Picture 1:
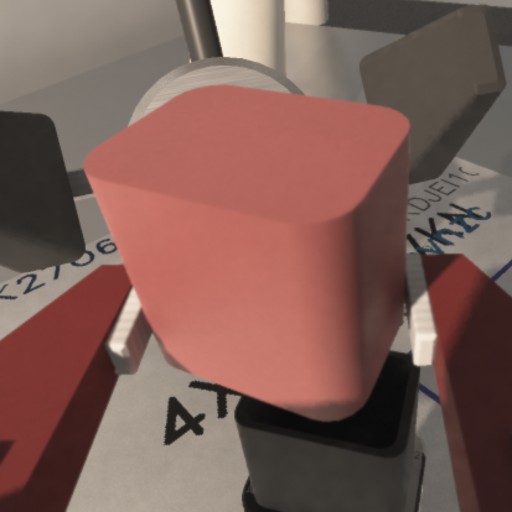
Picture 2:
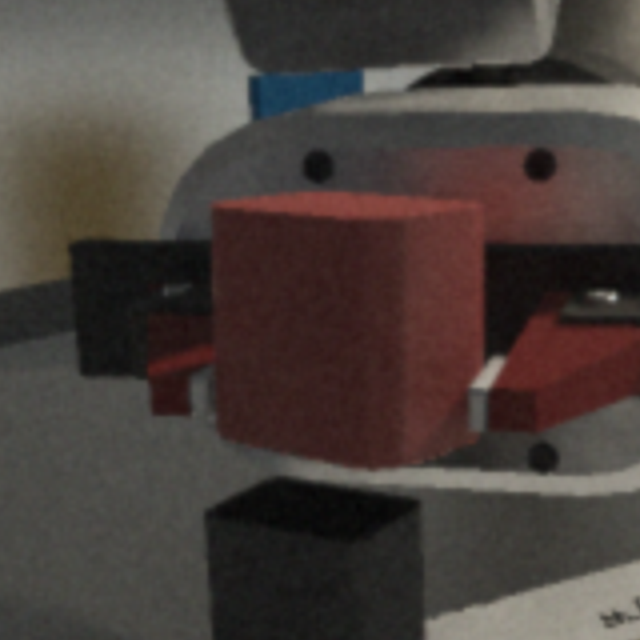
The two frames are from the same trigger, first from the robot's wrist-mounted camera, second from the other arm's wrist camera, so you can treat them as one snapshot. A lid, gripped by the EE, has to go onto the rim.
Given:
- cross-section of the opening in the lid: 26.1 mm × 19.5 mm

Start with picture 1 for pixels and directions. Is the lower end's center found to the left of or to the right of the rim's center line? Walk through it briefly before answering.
Lower end at (285, 326), rim at (330, 387)
Gap along the axis ≈ 10.6 mm
Pushed straight on, it lands at (292, 376)
Its miss has a component of 36.9 px to the left
Scale that way ≈ 6.89 px/mm
Offset = 36.9 / 6.89 = 5.4 mm
Answer: left
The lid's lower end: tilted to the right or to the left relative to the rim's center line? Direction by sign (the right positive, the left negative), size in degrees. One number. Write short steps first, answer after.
Lower end at (285, 326)
20 mm back along its center line: (264, 207)
If it were straight, that would be at (268, 203)
The difference has a component of 4.4 px to the left
At about 8.93 px/mm, that's 4.4 / 8.93 = 0.5 mm
Its upper end leans asin(0.5 / 20) = 1° that way, so its lower end points to the right
Answer: 1
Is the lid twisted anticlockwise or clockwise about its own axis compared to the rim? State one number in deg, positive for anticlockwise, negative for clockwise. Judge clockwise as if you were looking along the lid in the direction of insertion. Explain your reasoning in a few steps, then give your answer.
Across its lower end, its midline runs from (197, 298) to (387, 357)
Matched to the rim, that would run from (188, 309) to (391, 344)
So it's rolled about 9° clockwise
Answer: -9
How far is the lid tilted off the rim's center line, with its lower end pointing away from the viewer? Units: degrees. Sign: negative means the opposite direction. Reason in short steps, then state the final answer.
If it were straight, the lid would be seen about 44° from end-on
It's seen about 42° from end-on
Its upper end leans 44 - 42 = 2° toward the viewer, so its lower end points away from the viewer
Answer: 2
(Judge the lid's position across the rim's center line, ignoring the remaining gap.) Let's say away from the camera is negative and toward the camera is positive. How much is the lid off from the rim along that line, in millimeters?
-2.9 mm
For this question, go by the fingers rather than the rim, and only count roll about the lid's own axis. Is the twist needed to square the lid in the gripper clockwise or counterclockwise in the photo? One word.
counterclockwise
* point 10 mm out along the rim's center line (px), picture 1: (327, 340)
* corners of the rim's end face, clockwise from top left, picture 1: (274, 329), (422, 356), (404, 462), (227, 423)
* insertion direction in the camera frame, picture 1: [0.03, 0.82, 0.57]
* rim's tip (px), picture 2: (312, 507)
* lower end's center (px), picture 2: (347, 435)
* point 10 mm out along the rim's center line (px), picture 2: (309, 432)
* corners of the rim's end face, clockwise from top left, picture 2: (195, 515), (274, 474), (428, 500), (357, 546)
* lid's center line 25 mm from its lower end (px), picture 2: (345, 234)
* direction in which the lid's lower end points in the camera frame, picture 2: [0.01, 0.98, 0.18]
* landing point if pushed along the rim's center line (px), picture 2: (350, 516)
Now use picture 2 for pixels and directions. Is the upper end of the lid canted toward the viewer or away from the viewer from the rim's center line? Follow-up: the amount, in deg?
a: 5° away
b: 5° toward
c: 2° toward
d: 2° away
d
